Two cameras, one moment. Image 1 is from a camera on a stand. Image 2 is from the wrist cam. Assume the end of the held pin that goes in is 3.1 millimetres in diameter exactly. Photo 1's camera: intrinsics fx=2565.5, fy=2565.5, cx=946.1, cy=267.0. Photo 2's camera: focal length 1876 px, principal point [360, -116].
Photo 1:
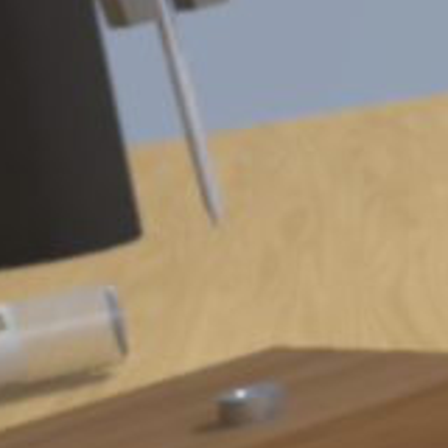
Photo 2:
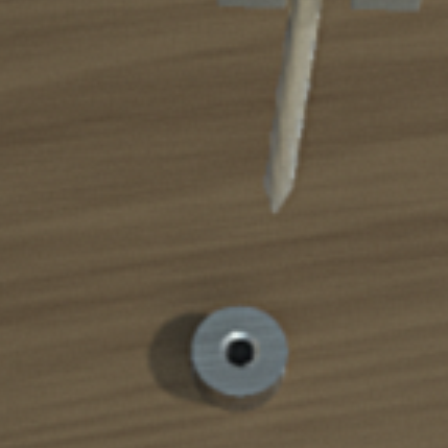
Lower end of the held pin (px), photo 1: [218, 229]
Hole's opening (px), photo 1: [248, 392]
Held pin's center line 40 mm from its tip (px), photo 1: [163, 13]
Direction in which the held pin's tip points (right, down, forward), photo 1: [0.24, 0.97, 0.03]
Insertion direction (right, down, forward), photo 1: [0.15, 0.97, 0.17]
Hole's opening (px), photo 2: [240, 350]
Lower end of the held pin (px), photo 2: [274, 211]
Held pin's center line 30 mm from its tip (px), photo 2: [302, 25]
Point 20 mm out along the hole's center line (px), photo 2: [250, 276]
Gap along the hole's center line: 29.6 mm
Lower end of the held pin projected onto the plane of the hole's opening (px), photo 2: [256, 326]
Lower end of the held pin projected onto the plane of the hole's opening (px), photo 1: [250, 388]

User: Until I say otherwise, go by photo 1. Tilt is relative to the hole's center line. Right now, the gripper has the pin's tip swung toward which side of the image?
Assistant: Right

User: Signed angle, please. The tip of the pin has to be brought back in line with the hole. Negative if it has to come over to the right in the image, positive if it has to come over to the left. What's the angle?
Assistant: 3°

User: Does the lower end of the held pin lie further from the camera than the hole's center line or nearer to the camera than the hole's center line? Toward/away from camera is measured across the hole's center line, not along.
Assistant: Further

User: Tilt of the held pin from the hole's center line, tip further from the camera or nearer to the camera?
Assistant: Nearer

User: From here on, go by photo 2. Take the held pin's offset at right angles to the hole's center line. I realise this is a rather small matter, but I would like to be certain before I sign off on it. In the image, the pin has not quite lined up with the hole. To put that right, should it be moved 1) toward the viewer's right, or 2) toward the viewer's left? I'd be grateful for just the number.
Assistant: 2

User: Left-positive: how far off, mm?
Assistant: -1.6 mm
